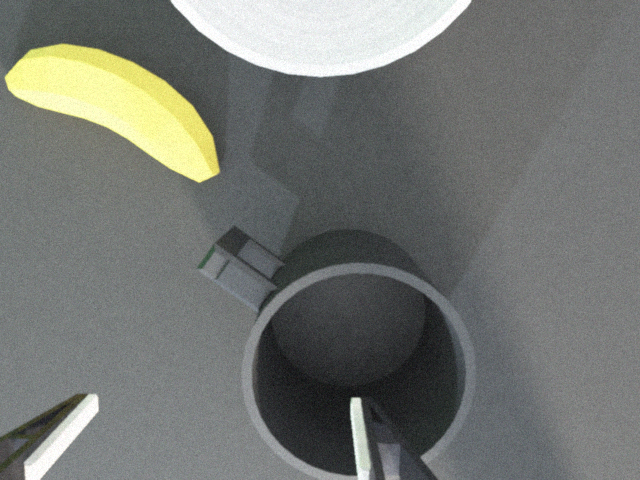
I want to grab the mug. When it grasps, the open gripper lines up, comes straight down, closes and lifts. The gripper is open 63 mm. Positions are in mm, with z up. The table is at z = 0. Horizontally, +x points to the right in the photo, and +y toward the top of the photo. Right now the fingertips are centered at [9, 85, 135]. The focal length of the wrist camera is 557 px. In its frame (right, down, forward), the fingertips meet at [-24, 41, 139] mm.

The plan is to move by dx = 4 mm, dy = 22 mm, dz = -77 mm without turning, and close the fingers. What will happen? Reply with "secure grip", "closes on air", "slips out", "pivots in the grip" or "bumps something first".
bumps something first
